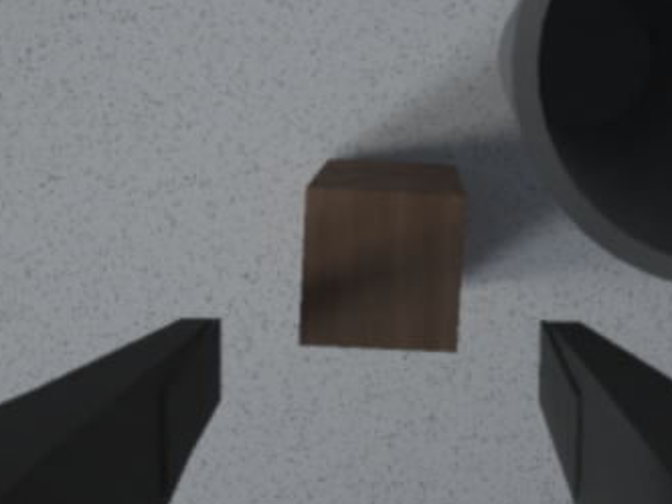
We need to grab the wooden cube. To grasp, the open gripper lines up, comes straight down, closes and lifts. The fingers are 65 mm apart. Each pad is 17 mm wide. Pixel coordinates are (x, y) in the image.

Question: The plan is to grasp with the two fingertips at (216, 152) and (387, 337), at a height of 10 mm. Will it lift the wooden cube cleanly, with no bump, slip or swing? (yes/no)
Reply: no
